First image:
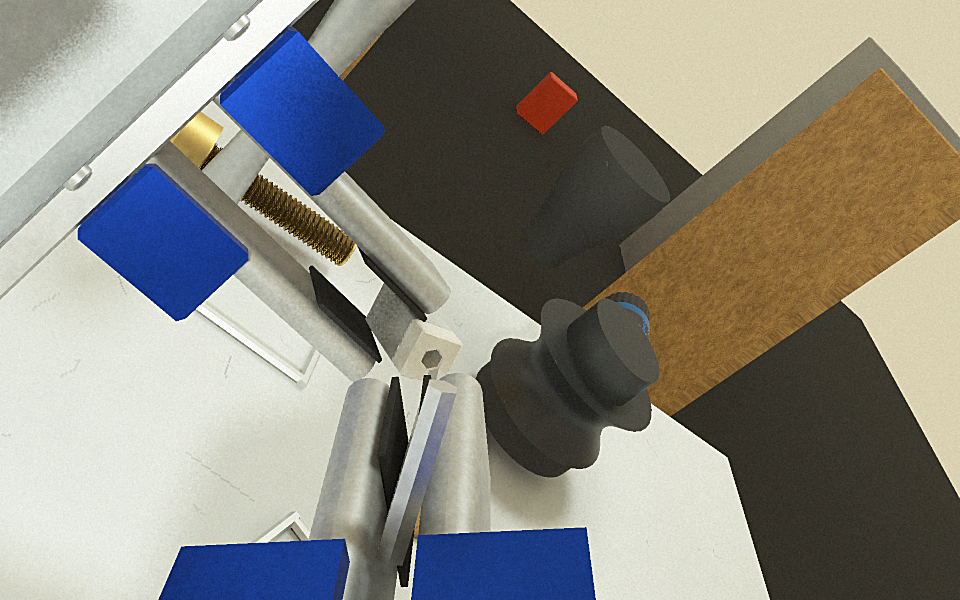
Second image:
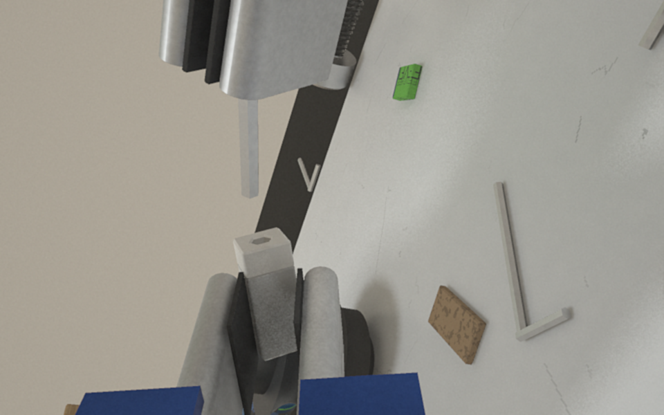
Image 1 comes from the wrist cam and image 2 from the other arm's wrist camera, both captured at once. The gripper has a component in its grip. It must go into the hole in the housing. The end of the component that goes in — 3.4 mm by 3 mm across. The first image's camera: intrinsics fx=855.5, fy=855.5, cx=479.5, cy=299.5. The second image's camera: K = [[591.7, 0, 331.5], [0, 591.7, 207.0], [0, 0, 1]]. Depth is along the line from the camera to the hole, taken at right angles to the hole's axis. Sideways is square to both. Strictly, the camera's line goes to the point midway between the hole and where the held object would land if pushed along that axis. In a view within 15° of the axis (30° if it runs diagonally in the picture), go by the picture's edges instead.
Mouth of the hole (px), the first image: [432, 360]
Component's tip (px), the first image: [436, 377]
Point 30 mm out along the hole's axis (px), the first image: [498, 449]
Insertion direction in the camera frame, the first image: [-0.38, -0.40, 0.83]
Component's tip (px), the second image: [250, 193]
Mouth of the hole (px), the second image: [260, 239]
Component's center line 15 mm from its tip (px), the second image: [248, 125]
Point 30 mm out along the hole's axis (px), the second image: [231, 84]
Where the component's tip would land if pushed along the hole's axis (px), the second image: [260, 248]
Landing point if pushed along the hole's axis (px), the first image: [415, 347]
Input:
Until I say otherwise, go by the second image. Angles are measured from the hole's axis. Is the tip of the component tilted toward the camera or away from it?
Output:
away
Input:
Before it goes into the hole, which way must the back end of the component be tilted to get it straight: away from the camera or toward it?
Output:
The back end must be tilted 26° away from the camera.
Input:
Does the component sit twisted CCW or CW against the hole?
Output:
It sits twisted 11° CCW.
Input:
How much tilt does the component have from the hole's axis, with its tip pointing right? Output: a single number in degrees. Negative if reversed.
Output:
-7
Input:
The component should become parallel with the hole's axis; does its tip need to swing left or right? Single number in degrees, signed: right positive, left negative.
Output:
7
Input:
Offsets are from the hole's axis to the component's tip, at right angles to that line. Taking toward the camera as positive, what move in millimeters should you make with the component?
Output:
-4.5 mm
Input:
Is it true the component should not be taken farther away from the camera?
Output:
No
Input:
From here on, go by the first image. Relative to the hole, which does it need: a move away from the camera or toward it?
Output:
away
